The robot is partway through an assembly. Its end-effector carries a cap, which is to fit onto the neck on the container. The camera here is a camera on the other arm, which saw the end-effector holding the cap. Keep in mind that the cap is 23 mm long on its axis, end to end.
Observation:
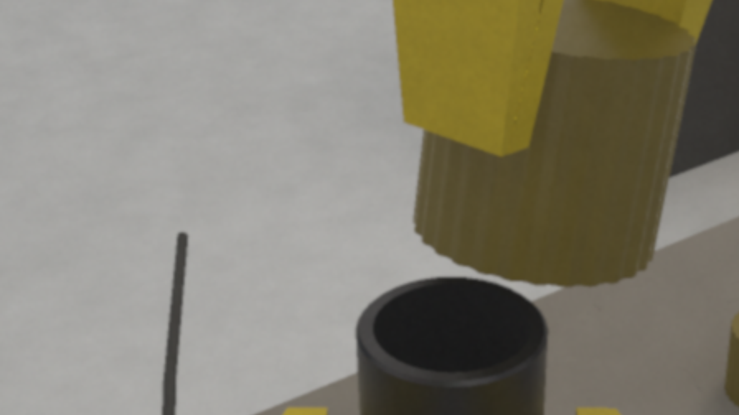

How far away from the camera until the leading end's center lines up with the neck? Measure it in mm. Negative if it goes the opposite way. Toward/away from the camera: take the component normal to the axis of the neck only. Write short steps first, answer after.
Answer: Leading end at (532, 235), neck at (451, 325)
Gap along the axis ≈ 3.1 mm
Pushed straight on, it lands at (531, 260)
Its miss has a component of 67.2 px away from the camera
Scale that way ≈ 5.31 px/mm
Offset = 67.2 / 5.31 = 12.7 mm
Answer: -12.7

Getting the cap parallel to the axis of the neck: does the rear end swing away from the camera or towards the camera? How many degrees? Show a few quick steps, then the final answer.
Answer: If it were straight, the cap would be seen about 59° from end-on
It's seen about 68° from end-on
Its rear end leans 68 - 59 = 9° away from the camera, so its leading end points towards the camera
Answer: 9° towards
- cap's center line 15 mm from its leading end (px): (554, 97)
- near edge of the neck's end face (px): (448, 383)
